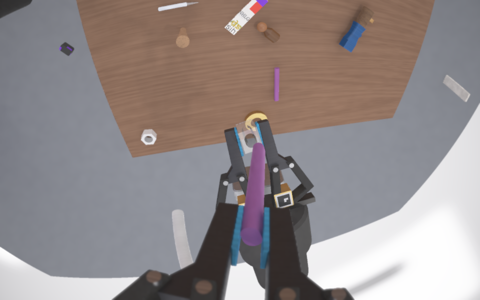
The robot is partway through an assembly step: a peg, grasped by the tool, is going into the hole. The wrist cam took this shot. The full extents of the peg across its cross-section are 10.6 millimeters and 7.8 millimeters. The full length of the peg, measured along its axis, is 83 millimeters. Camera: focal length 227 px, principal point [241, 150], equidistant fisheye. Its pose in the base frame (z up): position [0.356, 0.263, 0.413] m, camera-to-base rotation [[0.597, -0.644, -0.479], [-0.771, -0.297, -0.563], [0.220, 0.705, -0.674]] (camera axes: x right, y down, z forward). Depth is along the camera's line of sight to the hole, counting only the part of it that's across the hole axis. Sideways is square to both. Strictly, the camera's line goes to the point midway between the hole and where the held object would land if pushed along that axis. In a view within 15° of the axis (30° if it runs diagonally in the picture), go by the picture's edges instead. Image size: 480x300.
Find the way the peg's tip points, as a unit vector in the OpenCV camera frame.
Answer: [0.10, -0.41, 0.90]
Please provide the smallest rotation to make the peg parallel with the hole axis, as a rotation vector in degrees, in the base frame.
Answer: [7, 8, -5]
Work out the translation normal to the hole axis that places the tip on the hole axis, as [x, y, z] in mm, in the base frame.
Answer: [-2.2, 2.1, -0.2]
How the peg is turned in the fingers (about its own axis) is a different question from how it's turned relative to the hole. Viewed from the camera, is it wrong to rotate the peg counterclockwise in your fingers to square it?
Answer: Yes
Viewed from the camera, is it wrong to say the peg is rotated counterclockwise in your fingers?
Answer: No
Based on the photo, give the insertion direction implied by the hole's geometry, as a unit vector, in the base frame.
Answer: [-0.26, -0.35, -0.90]
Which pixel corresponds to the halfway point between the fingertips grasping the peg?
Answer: [253, 215]
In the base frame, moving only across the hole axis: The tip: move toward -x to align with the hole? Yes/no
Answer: yes
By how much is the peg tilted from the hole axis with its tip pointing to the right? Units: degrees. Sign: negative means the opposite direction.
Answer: 11
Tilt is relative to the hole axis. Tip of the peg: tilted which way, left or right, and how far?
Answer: 11° to the right
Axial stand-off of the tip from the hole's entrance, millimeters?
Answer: 21.4 mm
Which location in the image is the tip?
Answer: [259, 149]
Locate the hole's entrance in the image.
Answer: [250, 140]
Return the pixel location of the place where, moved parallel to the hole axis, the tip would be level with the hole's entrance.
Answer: [254, 139]
